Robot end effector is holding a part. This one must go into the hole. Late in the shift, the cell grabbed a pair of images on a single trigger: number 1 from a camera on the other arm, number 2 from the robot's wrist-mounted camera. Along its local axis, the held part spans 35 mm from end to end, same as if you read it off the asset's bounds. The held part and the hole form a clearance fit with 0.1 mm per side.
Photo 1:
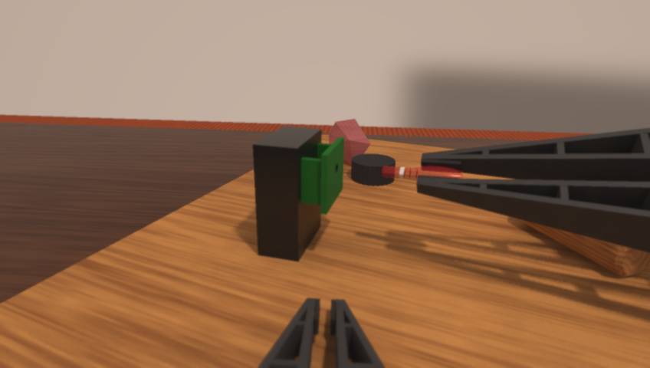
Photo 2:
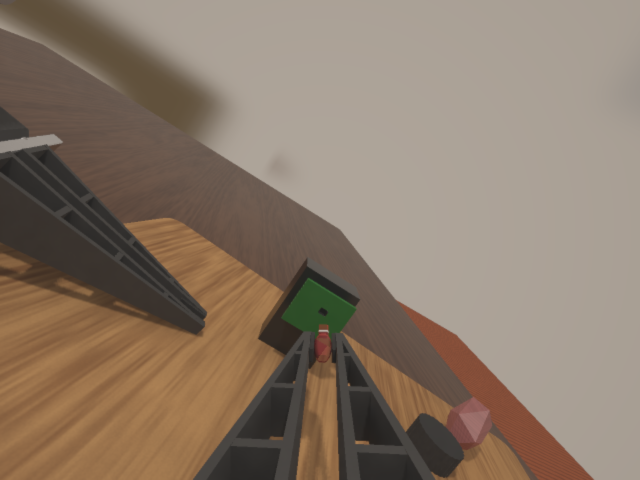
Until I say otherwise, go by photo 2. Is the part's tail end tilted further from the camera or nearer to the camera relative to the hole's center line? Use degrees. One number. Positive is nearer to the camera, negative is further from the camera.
6
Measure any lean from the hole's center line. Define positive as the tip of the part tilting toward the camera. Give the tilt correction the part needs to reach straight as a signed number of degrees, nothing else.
6
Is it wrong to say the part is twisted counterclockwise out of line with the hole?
No
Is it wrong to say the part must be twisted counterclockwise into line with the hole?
Yes
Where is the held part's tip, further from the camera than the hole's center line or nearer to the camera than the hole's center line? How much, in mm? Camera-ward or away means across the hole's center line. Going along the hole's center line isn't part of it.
nearer, 1.9 mm
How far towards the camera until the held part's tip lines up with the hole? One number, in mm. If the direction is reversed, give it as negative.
-1.9
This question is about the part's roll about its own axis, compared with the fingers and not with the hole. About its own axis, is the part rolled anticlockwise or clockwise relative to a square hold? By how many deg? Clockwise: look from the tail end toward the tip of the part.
Hard to tell from this view: probably between 5 deg clockwise and 26 deg anticlockwise. A closer look or another angle would help.
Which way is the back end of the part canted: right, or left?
It's canted left.
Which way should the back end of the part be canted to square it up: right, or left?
It should be canted right.
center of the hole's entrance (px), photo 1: (336, 168)
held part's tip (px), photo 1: (382, 171)
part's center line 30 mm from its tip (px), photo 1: (450, 176)
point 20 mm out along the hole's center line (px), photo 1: (378, 172)
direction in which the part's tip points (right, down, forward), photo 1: [-0.93, -0.07, 0.35]
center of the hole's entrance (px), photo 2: (323, 312)
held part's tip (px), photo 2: (323, 327)
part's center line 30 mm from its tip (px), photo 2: (322, 353)
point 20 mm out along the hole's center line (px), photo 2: (324, 328)
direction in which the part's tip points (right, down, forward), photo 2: [0.02, -0.09, 1.00]
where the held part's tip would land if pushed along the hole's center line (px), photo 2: (322, 308)
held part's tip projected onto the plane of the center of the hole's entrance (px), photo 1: (336, 166)
